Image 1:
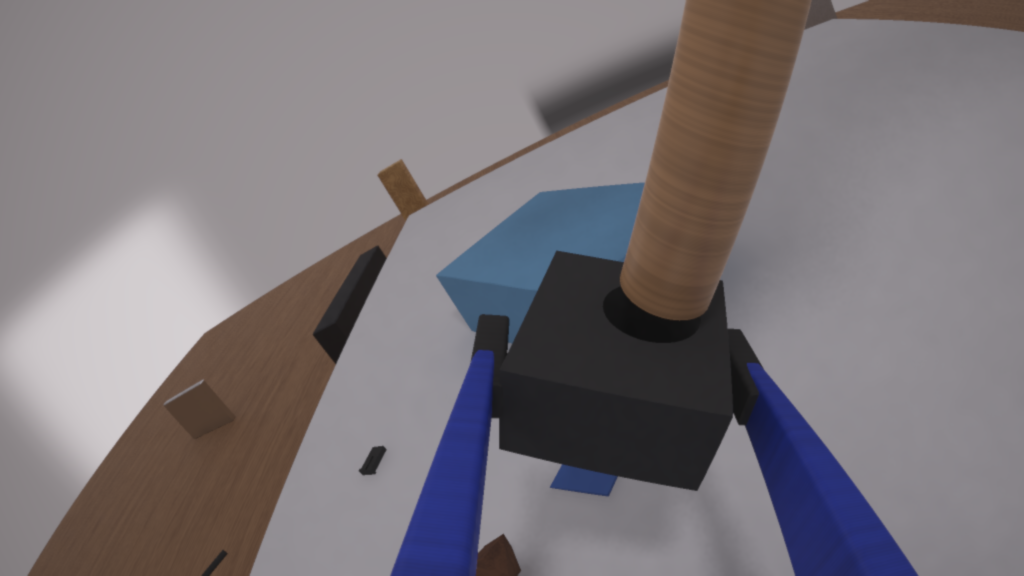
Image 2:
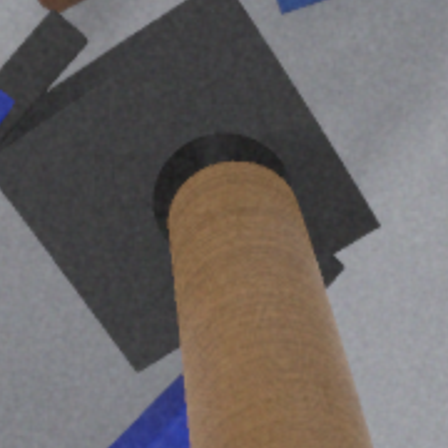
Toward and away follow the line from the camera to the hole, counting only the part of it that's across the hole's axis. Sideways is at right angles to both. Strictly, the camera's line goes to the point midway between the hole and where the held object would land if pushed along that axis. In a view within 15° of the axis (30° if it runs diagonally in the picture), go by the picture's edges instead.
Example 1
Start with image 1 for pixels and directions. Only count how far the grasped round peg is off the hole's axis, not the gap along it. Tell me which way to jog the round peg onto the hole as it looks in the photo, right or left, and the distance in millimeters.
Left, 2.0 millimeters

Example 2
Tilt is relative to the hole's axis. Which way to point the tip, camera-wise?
Toward the camera.

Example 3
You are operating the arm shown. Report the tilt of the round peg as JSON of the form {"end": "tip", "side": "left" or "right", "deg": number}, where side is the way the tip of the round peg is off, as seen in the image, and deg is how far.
{"end": "tip", "side": "left", "deg": 5.7}

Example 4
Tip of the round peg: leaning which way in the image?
Left

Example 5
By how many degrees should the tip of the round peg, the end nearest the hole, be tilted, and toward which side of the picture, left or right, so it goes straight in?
5.7° to the right
